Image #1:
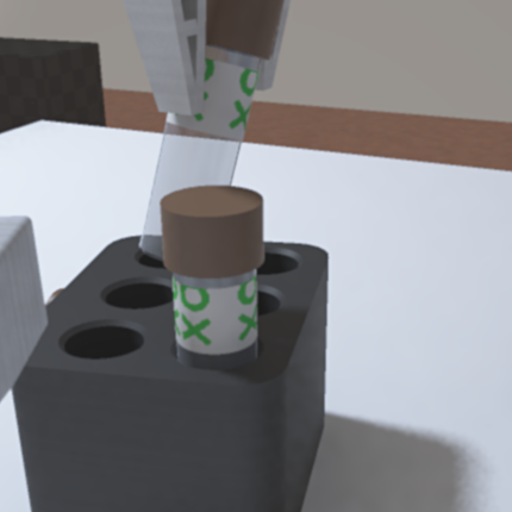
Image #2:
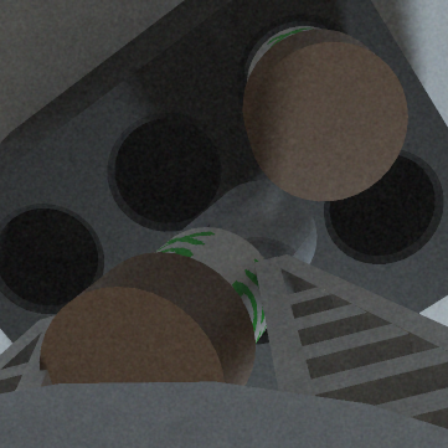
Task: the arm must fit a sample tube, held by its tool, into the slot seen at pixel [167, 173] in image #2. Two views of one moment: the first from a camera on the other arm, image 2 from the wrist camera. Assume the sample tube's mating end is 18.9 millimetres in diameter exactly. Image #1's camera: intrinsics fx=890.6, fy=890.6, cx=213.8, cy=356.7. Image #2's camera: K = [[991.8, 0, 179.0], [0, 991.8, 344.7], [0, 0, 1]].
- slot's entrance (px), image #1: [243, 299]
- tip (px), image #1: [175, 257]
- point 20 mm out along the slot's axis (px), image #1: [242, 227]
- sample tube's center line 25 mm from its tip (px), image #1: [198, 158]
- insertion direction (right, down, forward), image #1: [0.03, 0.89, 0.46]
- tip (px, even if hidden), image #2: [263, 233]
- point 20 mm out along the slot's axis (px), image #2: [166, 205]
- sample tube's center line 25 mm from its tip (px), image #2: [224, 277]
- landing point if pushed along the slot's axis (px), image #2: [257, 209]
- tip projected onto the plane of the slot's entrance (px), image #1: [178, 310]
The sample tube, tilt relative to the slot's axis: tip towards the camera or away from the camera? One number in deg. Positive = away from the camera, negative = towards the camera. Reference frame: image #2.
5
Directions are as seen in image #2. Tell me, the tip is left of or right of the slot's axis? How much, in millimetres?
15.5 mm right
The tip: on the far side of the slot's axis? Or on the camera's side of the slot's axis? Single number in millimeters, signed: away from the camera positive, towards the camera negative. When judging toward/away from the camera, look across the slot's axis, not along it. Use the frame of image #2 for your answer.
8.7
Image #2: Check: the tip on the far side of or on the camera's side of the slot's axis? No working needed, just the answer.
far side
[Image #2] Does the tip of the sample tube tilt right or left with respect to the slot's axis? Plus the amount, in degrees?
18° right
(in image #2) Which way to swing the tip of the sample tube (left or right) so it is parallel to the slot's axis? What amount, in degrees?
18° left
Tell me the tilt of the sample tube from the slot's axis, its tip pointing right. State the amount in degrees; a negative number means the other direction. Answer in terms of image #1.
-16
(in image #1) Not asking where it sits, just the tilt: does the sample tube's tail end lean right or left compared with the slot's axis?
right
